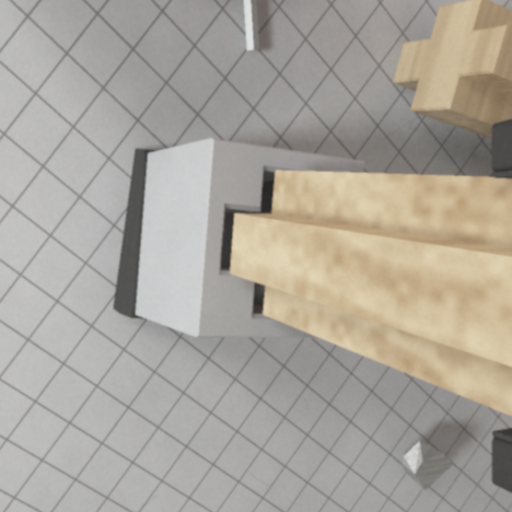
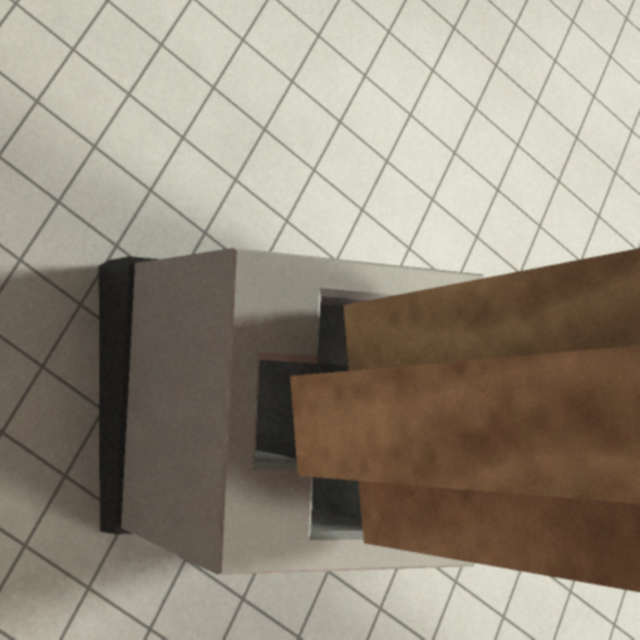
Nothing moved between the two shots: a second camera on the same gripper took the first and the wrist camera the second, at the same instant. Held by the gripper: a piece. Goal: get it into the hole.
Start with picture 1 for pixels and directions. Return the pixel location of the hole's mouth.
(286, 244)
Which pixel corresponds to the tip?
(291, 242)
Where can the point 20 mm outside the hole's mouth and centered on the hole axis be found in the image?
(357, 248)
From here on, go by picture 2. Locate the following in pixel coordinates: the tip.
(388, 420)
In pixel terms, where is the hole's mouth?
(361, 415)
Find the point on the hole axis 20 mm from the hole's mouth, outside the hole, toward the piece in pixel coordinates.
(475, 430)
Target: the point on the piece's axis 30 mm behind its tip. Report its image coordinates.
(588, 418)
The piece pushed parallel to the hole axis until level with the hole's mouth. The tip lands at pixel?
(370, 417)
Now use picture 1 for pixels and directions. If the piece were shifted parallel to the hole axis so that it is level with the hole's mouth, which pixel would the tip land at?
(280, 242)
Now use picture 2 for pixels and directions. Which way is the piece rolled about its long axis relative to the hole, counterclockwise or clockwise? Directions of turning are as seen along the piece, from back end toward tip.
counterclockwise
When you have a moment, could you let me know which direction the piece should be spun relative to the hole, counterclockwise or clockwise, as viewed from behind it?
Clockwise
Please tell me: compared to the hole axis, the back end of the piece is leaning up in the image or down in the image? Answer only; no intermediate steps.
up
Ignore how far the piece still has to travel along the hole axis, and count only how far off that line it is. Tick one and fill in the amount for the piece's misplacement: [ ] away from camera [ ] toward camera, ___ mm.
Away from camera, 1.7 mm
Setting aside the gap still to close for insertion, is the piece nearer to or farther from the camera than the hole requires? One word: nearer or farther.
farther
